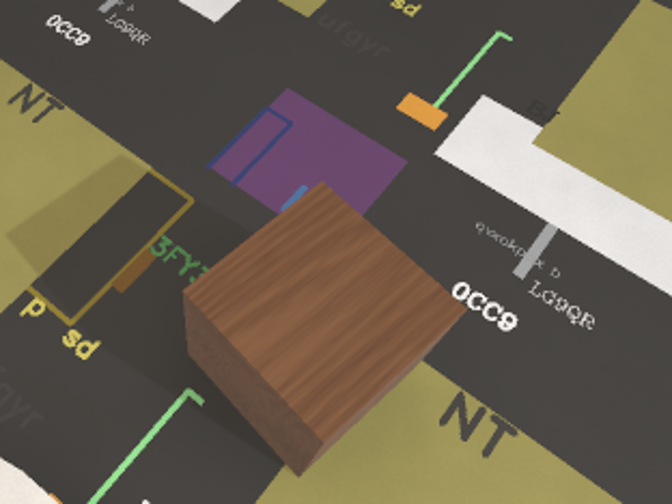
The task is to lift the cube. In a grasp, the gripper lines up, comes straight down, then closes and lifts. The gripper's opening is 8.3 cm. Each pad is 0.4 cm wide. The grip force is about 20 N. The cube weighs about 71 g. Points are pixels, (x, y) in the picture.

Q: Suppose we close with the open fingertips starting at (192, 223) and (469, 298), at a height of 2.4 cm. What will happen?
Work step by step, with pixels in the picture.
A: Way in: clear.
The fingers overlap it by 2.5 cm from their tips.
They only catch its edge, so the first finger pushes it aside.
Answer: A finger catches its edge, and pushes it aside.
